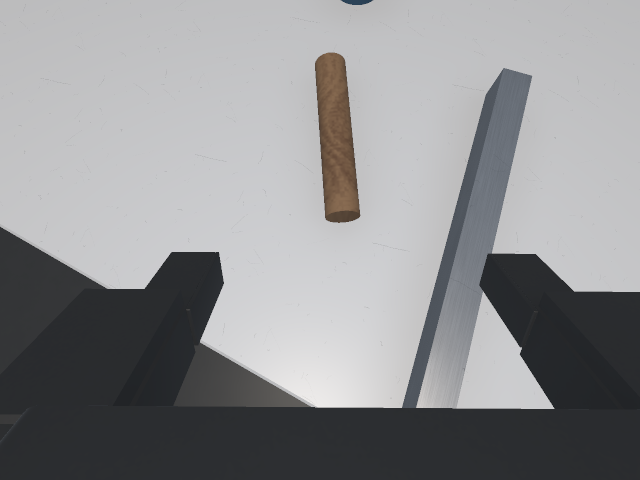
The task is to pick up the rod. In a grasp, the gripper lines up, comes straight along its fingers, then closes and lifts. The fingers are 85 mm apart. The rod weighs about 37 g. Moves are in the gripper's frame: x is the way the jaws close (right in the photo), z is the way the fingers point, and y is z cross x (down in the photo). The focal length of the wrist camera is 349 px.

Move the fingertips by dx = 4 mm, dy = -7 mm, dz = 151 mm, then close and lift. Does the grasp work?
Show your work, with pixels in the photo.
Open fingertips: [281, 138] and [403, 138]
Their height above the table: 30 mm
Way in: clear.
Between the pads: nothing. They close 1 mm to the side of it.
Answer: No
